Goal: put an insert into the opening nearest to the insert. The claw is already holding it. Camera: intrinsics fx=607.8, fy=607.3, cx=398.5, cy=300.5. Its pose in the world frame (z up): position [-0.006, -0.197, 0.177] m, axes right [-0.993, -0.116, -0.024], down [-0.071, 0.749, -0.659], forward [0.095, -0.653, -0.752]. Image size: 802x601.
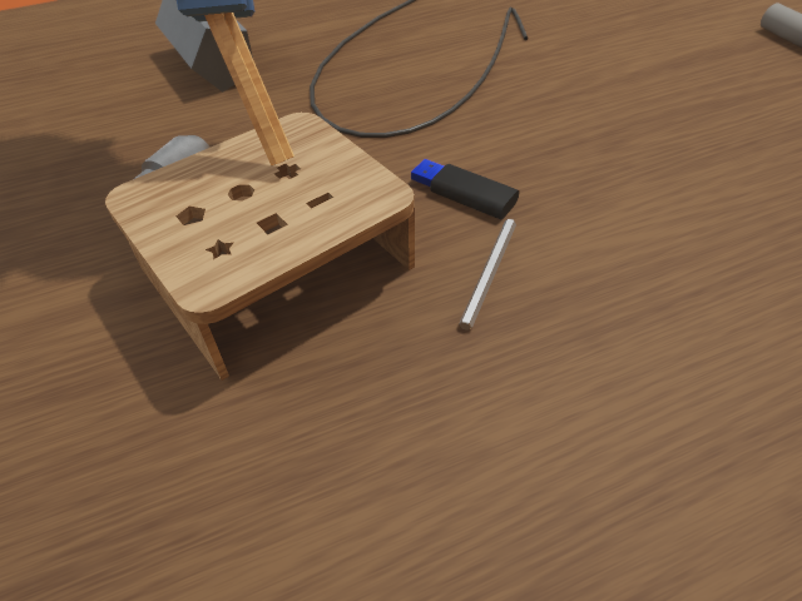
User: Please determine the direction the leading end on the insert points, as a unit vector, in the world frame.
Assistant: [-0.38, 0.40, -0.83]

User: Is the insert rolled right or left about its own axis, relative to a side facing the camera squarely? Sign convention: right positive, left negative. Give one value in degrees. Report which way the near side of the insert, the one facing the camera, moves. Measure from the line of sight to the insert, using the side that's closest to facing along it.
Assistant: -9

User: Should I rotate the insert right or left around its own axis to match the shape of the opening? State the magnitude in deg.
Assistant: Right, 29 degrees

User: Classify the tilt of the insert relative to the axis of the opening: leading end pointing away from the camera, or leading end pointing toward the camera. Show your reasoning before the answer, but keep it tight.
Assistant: If it were straight, the insert would be seen about 55° from end-on
It's seen about 87° from end-on
Its upper end leans 87 - 55 = 32° away from the camera, so its leading end points toward the camera
So: Toward

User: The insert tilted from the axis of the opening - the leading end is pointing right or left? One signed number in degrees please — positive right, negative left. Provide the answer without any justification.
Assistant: 13

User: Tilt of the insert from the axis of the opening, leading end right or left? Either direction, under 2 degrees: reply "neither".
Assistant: Right

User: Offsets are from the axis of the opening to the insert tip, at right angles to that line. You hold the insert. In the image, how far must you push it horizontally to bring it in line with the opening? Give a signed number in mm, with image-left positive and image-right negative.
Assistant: -0.9 mm

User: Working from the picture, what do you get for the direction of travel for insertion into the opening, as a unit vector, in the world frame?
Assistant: [0.00, 0.00, -1.00]

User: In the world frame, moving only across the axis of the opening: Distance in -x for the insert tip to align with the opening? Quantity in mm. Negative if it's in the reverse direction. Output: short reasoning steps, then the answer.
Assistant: Move right ≈ 0.9 mm, along [-0.94, -0.35, 0.00]
Move away from the camera ≈ 0.4 mm, along [0.35, -0.94, 0.00]
x: 0.9 × -0.94 + 0.4 × 0.35 = -0.7 mm
So: 0.7
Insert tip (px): [283, 161]
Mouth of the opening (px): [287, 171]
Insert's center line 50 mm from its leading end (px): [222, 23]
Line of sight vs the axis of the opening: 54 degrees
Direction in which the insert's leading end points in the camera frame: [0.35, 0.88, 0.33]
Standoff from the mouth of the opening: 5.1 mm
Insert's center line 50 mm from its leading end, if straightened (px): [255, 27]
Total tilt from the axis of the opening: 34 degrees
